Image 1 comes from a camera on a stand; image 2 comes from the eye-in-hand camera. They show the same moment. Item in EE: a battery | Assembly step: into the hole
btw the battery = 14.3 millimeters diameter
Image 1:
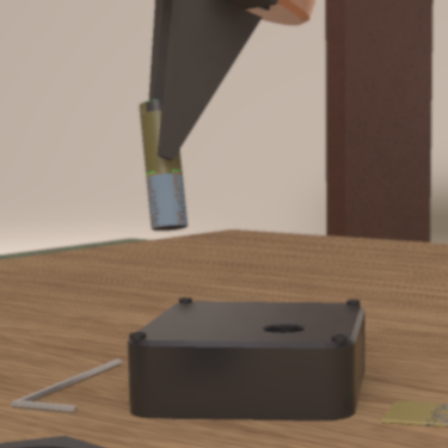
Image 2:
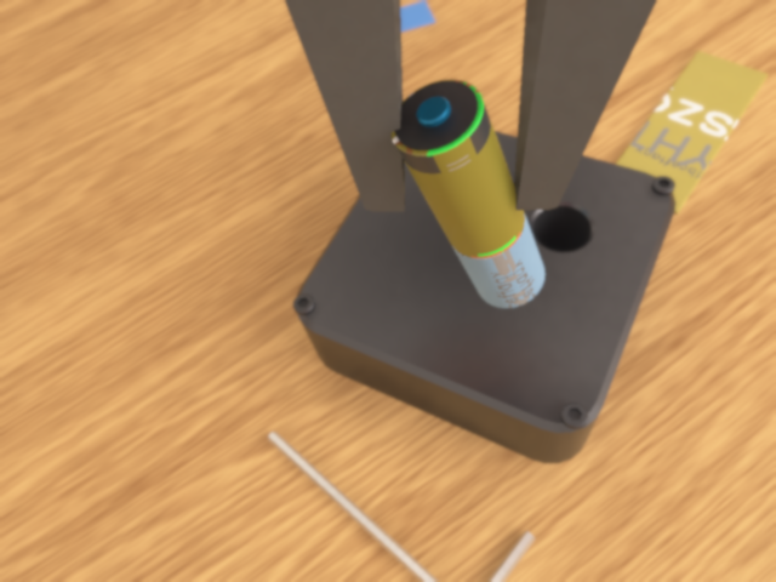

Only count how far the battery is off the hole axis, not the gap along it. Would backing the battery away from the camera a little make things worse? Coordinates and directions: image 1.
Yes
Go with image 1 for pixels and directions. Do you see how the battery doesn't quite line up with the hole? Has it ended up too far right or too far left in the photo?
It's ended up too far left.
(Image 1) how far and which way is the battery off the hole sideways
43.9 mm left
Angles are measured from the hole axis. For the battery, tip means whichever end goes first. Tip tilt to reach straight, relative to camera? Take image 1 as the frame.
14° away from the camera.
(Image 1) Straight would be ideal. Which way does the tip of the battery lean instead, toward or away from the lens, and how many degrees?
Toward the lens, 14°
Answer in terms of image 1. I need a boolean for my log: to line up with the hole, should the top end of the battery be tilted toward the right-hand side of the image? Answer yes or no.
yes
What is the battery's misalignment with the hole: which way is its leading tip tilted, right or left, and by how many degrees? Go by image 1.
Right, 5 degrees
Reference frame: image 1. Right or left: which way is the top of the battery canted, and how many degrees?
Left, 5 degrees
